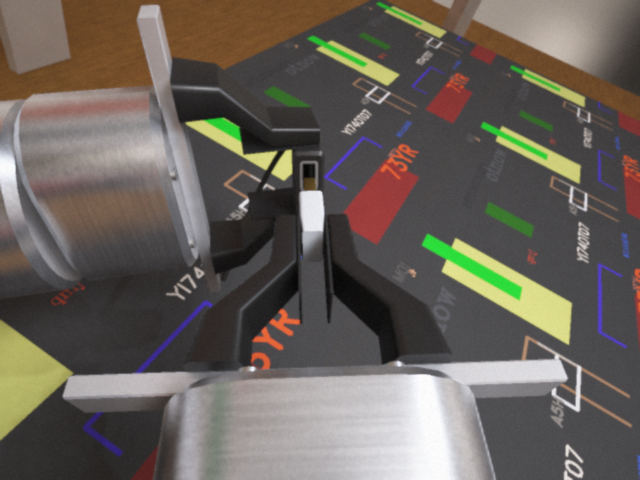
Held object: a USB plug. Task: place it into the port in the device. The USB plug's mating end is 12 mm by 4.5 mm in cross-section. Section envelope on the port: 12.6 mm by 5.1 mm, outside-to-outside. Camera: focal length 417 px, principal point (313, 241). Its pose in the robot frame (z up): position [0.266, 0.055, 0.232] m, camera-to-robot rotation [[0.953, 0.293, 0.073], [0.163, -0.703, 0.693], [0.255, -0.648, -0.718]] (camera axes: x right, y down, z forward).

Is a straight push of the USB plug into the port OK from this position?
Yes. It's lined up and straight, so guide it straight in.

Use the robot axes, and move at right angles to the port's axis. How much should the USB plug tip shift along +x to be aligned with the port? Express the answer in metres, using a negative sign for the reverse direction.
0.000

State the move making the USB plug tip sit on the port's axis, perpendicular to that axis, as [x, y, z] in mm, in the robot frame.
[0.2, 0.0, 0.1]

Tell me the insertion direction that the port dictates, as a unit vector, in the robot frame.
[-0.19, 0.98, -0.07]

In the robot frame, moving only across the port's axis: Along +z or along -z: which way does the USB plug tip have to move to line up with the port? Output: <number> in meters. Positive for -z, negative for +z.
0.000

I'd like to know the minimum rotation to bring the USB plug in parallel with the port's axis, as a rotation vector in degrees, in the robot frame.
[0, 0, 0]
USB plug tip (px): (309, 190)
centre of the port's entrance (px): (308, 176)
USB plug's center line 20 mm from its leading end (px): (311, 224)
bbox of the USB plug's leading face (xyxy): [303, 177, 315, 202]
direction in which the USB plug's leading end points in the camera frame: [-0.04, -0.70, 0.72]
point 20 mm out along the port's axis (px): (310, 208)
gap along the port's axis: 0.009 m
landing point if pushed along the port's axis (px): (308, 176)
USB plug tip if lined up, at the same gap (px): (309, 189)
